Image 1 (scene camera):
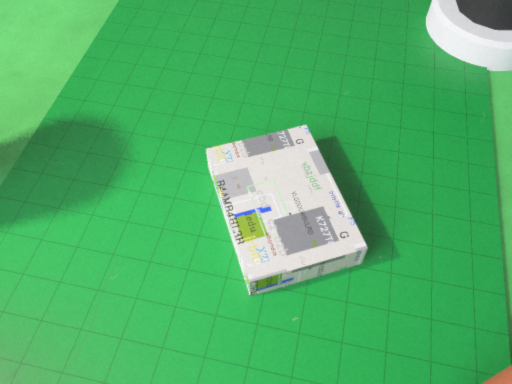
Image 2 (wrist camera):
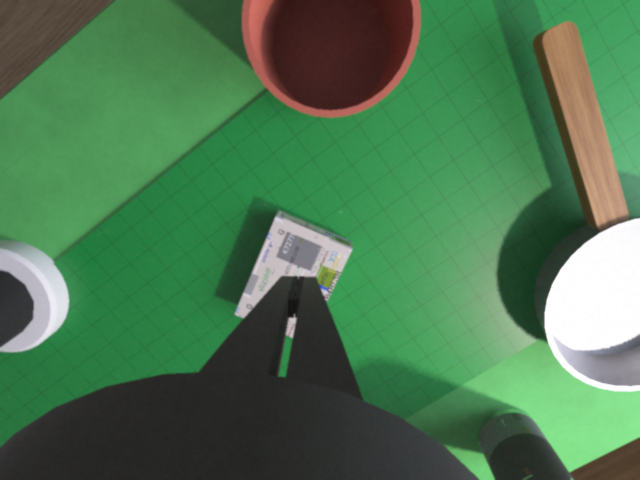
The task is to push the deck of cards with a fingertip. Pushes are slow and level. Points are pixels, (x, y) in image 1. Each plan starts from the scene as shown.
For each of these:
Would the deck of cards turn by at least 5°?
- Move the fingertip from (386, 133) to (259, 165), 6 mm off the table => Yes.
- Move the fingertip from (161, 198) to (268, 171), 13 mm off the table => Yes.
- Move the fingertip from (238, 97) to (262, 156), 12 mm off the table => No.
